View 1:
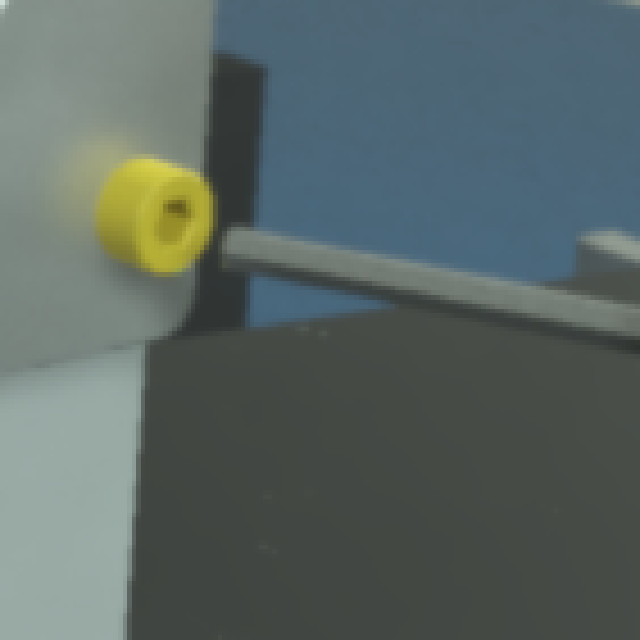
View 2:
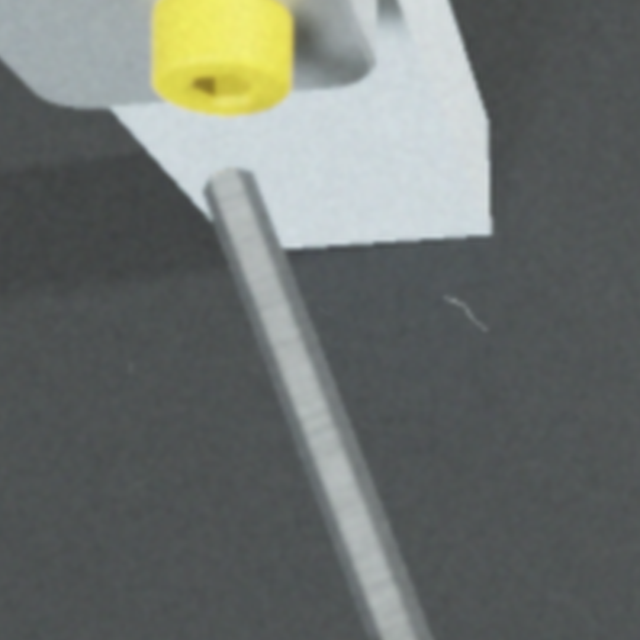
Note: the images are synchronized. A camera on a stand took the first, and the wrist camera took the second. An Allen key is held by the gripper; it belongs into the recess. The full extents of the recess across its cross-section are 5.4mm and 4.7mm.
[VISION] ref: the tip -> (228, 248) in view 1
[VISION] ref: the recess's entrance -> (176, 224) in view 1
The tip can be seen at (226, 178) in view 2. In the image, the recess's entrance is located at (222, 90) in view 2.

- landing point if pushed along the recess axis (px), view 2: (226, 93)
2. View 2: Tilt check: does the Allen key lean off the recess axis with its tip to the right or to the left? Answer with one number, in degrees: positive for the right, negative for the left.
-19
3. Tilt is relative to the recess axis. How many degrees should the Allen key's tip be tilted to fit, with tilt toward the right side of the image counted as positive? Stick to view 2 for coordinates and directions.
19°
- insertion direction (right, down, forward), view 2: [-0.03, -0.98, 0.18]
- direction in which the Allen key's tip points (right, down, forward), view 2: [-0.37, -0.91, 0.21]
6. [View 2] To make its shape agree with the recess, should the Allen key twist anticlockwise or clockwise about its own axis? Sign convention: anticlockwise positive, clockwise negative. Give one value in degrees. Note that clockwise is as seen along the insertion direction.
4
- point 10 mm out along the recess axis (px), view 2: (221, 207)
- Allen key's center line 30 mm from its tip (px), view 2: (354, 515)
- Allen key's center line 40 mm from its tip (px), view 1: (620, 327)
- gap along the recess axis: 7.4 mm
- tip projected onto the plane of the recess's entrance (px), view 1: (177, 229)
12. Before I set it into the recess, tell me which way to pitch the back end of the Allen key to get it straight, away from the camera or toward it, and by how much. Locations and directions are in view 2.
Away from the camera by 7°
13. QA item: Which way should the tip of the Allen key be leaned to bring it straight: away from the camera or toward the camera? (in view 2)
The tip should be leaned 7° toward the camera.
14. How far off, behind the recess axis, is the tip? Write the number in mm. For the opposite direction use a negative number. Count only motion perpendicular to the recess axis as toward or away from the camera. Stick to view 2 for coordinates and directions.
0.5
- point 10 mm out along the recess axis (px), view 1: (246, 249)
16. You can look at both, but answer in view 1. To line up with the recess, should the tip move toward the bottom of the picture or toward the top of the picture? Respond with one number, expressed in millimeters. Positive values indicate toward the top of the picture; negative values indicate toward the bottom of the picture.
0.5
